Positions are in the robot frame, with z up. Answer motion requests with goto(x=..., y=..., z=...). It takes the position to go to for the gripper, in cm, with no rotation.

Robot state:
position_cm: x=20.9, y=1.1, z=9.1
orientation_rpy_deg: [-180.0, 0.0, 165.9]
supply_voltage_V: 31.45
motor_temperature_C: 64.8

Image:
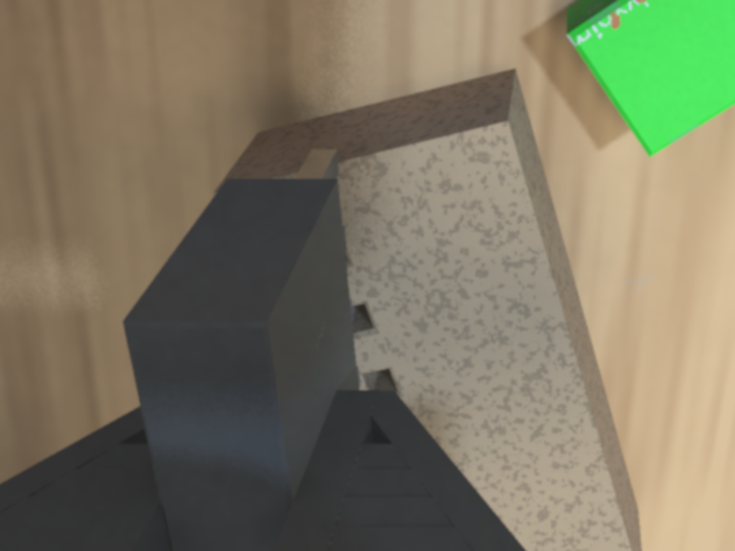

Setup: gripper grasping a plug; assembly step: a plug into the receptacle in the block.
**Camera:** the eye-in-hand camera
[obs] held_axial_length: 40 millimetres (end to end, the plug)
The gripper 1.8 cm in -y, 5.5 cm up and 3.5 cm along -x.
goto(x=17.4, y=-0.7, z=14.6)
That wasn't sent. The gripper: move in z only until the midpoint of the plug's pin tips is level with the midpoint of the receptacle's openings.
goto(x=20.9, y=1.1, z=9.1)
